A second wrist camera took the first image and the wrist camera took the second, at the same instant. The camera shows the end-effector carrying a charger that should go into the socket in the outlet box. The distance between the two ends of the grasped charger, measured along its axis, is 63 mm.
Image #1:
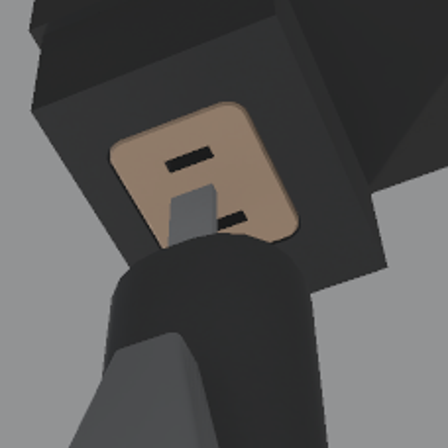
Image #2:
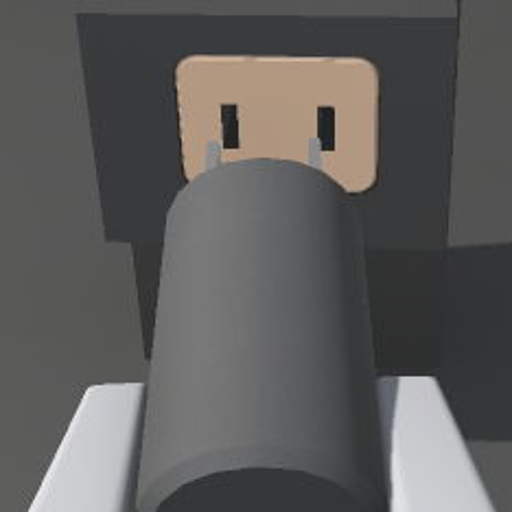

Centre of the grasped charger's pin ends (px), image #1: (211, 228)
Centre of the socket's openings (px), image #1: (206, 191)
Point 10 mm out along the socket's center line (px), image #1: (208, 234)
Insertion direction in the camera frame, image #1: [-0.04, -0.64, 0.77]
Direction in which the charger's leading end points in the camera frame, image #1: [-0.01, -0.57, 0.82]
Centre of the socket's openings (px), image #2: (277, 127)
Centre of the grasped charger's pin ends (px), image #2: (264, 158)
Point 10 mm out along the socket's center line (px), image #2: (271, 170)
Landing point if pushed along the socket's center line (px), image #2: (269, 127)
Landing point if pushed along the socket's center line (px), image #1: (210, 197)
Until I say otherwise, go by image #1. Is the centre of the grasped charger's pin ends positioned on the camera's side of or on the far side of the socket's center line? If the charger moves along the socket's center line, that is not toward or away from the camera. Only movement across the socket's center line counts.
Far side
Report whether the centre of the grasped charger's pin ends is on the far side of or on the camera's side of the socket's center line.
Far side
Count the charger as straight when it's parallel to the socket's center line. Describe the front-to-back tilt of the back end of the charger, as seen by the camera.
Leaning toward the camera
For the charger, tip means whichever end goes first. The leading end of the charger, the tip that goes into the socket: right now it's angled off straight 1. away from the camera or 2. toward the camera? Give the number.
1
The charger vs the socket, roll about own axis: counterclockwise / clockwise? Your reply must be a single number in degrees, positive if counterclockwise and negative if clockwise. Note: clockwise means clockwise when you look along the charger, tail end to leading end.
0
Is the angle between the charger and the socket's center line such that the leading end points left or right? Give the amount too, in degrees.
Right, 2°
